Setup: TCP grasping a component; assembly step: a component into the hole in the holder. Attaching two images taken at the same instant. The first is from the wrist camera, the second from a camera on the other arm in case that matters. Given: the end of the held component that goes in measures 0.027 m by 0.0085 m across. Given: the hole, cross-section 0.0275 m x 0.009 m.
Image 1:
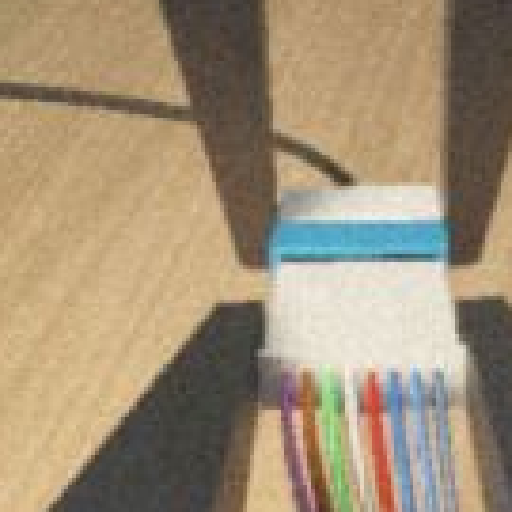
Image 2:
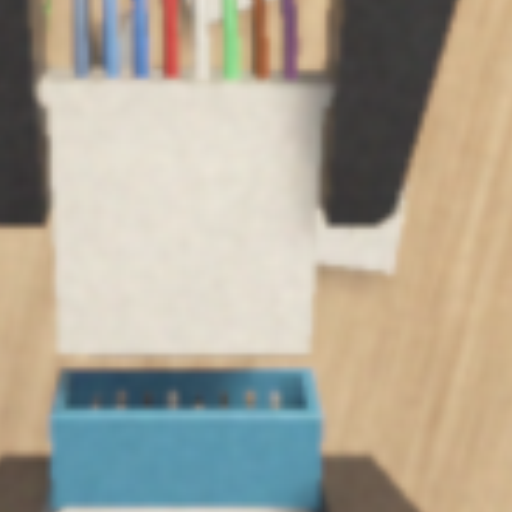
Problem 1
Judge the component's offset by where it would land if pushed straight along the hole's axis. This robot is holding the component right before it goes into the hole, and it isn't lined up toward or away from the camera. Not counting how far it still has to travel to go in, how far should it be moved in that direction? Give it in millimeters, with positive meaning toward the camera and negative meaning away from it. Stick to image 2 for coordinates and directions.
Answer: -2.6 mm
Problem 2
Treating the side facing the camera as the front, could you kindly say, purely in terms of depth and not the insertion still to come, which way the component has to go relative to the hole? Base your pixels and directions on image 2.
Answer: Toward the back
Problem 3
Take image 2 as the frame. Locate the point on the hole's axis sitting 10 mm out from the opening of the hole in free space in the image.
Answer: x=186, y=311
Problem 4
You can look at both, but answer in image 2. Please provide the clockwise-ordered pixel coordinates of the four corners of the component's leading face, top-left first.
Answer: x=66, y=326, x=302, y=327, x=309, y=357, x=59, y=355
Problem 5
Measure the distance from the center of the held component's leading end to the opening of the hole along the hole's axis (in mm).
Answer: 7.5 mm
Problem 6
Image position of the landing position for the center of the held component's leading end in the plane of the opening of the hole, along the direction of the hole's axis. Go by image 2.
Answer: x=184, y=400
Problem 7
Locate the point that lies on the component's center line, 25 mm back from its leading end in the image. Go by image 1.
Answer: x=361, y=366
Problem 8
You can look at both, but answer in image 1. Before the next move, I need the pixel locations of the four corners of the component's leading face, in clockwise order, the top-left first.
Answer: x=279, y=262, x=442, y=260, x=441, y=305, x=281, y=307
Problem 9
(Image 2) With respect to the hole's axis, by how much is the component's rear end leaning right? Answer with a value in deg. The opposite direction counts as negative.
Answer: 0
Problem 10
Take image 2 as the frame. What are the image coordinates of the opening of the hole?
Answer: x=186, y=390
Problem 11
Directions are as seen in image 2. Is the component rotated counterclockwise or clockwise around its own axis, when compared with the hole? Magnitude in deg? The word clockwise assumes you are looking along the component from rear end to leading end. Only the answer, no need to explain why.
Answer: 0°
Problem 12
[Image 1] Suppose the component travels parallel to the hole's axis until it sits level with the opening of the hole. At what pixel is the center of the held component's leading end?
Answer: x=360, y=265
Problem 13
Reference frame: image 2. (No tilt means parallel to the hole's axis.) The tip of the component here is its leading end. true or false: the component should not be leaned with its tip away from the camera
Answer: false
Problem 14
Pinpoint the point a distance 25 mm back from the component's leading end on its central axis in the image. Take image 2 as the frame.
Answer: x=185, y=116
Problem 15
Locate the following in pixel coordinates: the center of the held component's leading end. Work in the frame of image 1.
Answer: x=361, y=284
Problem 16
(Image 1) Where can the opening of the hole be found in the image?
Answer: x=359, y=278
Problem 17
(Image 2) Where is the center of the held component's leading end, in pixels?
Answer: x=184, y=341
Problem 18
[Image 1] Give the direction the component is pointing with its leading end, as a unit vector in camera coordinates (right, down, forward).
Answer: [0.02, -0.43, 0.90]
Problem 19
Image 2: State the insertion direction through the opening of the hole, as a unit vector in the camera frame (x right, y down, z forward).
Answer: [0.00, 0.89, 0.45]
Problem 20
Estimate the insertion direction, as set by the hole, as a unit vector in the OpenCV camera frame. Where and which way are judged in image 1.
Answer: [0.01, -0.39, 0.92]
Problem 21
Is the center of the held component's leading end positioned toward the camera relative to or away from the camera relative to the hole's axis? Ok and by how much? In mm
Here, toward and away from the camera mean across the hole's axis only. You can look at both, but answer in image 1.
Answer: toward, 2.6 mm
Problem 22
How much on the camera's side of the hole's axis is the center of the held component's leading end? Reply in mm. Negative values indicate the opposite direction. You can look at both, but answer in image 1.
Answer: 2.6
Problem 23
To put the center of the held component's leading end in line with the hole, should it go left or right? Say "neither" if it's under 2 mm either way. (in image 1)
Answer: neither
